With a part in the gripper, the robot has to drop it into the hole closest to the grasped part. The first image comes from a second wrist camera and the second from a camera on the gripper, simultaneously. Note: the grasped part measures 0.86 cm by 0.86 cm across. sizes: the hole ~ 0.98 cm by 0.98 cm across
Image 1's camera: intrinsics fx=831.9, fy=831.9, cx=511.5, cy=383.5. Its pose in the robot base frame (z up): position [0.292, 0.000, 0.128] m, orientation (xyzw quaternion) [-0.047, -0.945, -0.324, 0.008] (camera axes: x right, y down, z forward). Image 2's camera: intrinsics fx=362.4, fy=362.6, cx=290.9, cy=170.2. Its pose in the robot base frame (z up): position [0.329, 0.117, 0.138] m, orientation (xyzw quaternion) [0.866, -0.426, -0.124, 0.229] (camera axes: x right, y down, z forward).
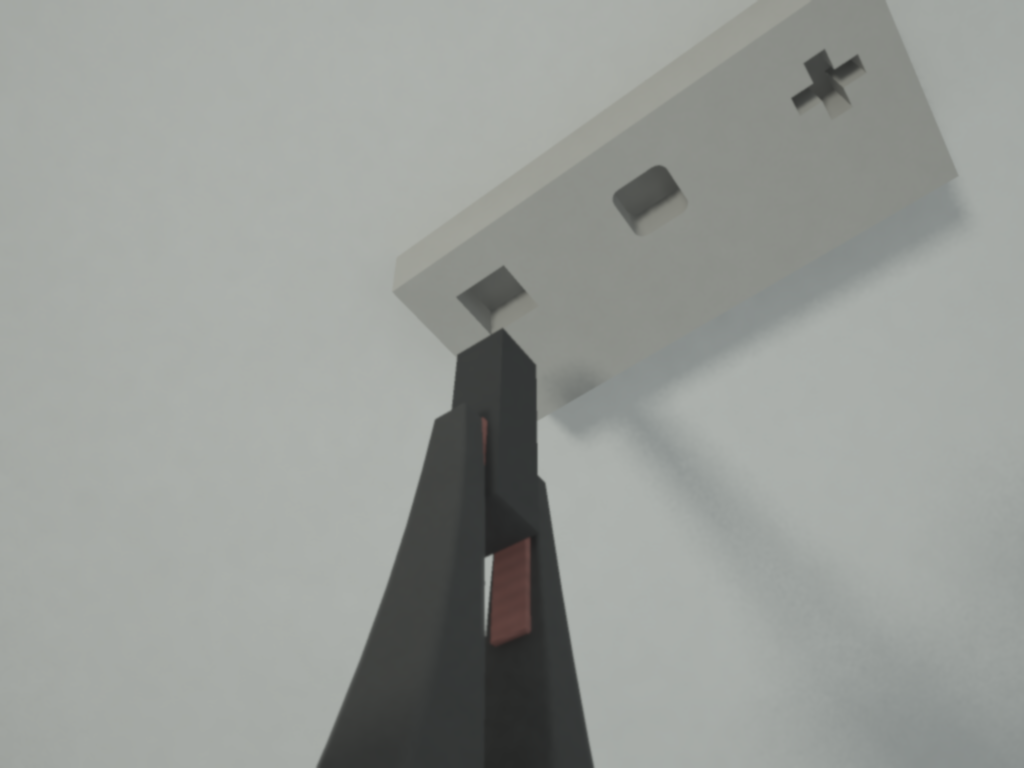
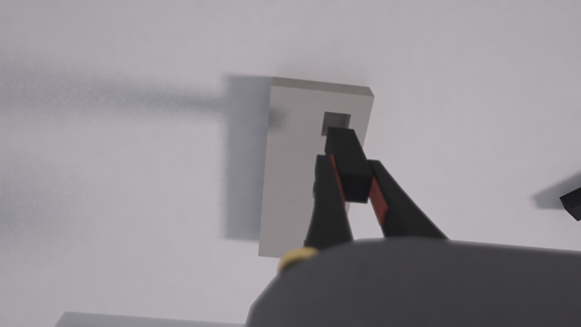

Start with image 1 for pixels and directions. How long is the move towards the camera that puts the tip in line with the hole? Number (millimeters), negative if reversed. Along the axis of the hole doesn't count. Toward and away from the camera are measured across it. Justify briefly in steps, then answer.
Image 1: tip at (496, 359), hole at (497, 301)
Image 2: tip at (338, 139), hole at (335, 125)
Let g be the gap along the axis, d the offset away from image 1's camera, and s the offset to the right in image 1
s ≈ -0.6 mm
In image 1 it looks 8.7 mm out along the axis: 0.53 g + 0.85 d = 8.7
In image 2 it looks 5.0 mm out along the axis: 0.4 g - 0.75 d + 0.53 s = 5.0
Solving: g = 15.0 mm, d = 0.9 mm
Answer: +0.9

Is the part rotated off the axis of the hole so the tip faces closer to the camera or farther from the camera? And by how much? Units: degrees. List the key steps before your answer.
Tip at (496, 359)
30 mm back along its center line: (490, 507)
If it were straight, that would be at (504, 503)
The difference has a component of 4.1 px farther from the camera
At about 5.69 px/mm, that's 4.1 / 5.69 = 0.7 mm
Its back end leans asin(0.7 / 30) = 1° that way, so its tip points closer to the camera
Answer: 1 degree closer

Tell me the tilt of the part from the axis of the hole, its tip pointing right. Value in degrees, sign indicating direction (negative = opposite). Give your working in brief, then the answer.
Tip at (496, 359)
30 mm back along its center line: (490, 507)
If it were straight, that would be at (504, 503)
The difference has a component of 14.6 px left
At about 8.12 px/mm, that's 14.6 / 8.12 = 1.8 mm
Its back end leans asin(1.8 / 30) = 3° that way, so its tip points right
Answer: +3
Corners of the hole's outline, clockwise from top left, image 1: (455, 297), (503, 264), (538, 306), (491, 336)
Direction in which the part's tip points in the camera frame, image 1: [0.01, -0.63, 0.77]
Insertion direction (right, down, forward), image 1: [-0.05, -0.61, 0.79]
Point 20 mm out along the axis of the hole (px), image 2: (340, 149)
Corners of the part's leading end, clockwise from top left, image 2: (328, 126), (353, 129), (349, 152), (324, 150)
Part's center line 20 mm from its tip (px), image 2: (346, 165)
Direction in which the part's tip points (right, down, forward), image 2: [0.00, -0.45, 0.89]
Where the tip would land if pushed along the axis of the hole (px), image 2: (335, 122)
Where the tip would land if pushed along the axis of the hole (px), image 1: (494, 306)
